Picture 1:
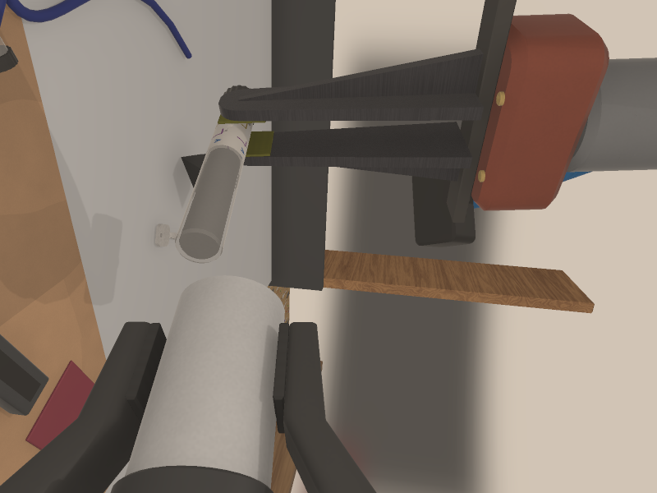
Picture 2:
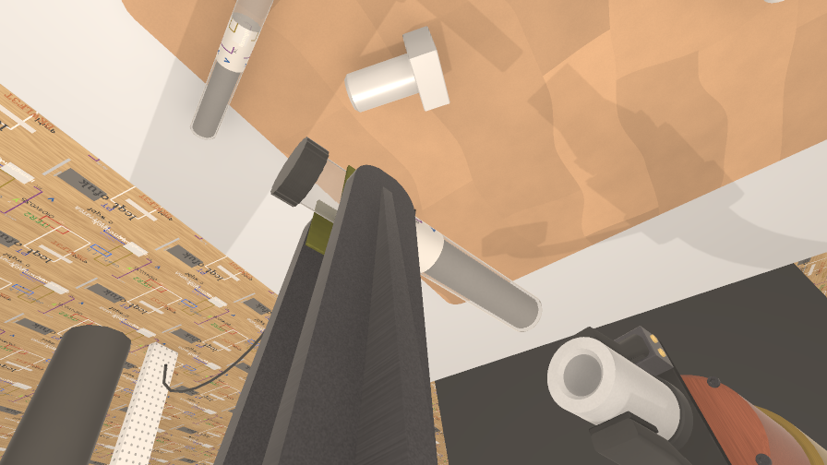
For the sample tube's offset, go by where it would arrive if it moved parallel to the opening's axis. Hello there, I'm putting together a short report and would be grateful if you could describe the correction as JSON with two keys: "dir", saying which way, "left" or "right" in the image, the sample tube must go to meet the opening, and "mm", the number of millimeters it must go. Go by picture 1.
{"dir": "right", "mm": 13.1}
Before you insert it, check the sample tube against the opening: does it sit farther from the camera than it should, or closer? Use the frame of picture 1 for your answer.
Farther
